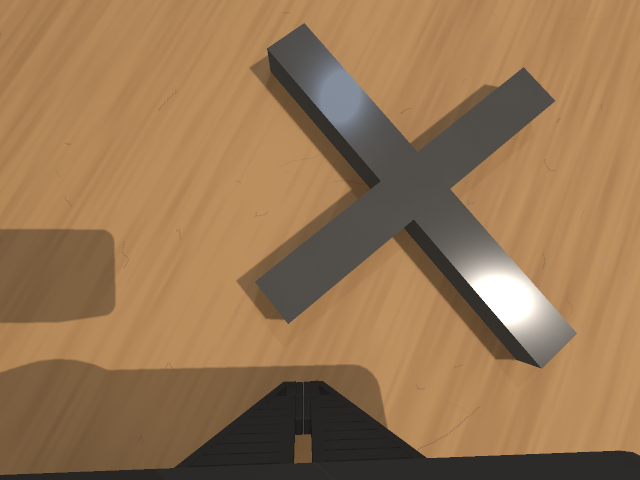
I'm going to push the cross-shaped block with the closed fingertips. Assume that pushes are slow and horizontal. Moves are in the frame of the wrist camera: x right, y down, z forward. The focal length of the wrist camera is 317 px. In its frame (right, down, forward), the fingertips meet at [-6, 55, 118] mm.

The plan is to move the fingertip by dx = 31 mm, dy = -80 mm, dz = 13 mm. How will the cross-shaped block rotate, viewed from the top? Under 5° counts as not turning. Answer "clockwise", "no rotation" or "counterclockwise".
clockwise
